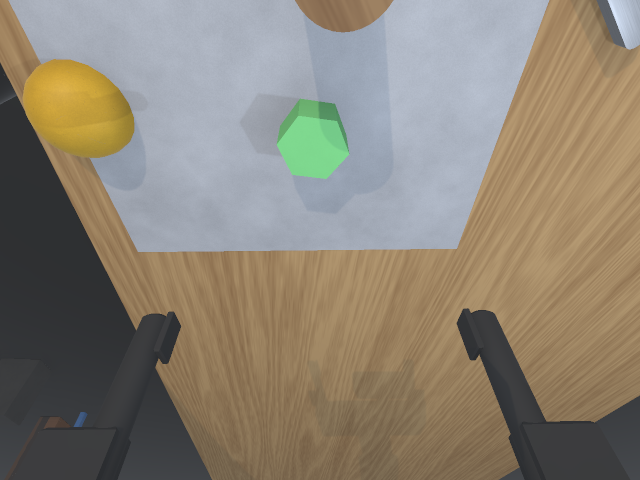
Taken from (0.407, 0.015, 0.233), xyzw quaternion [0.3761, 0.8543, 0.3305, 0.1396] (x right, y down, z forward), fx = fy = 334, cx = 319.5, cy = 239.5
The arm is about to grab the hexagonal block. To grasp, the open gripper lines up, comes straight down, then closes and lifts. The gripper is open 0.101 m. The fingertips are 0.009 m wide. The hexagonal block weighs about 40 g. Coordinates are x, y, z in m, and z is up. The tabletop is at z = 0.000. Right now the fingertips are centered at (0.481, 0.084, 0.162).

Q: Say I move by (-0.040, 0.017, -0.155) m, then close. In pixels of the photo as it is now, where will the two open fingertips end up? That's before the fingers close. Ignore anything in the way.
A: (301, 106) and (452, 105)

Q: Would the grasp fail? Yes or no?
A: Yes
